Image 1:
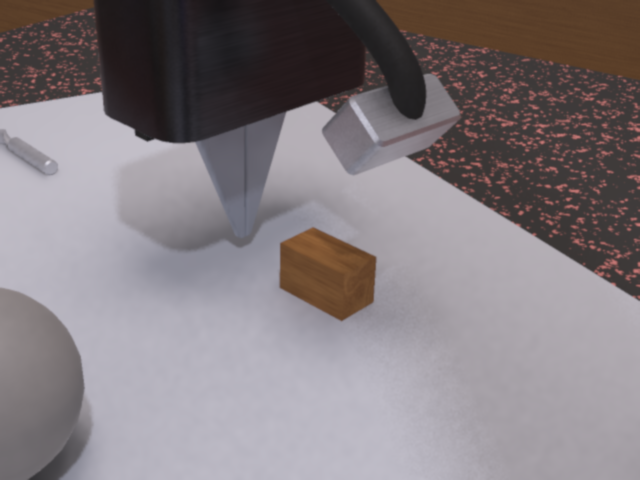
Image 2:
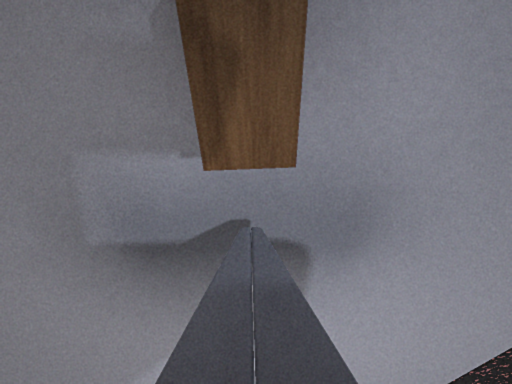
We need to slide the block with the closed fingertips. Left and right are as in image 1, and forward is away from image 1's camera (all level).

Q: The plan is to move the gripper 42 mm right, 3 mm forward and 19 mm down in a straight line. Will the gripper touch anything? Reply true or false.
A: true
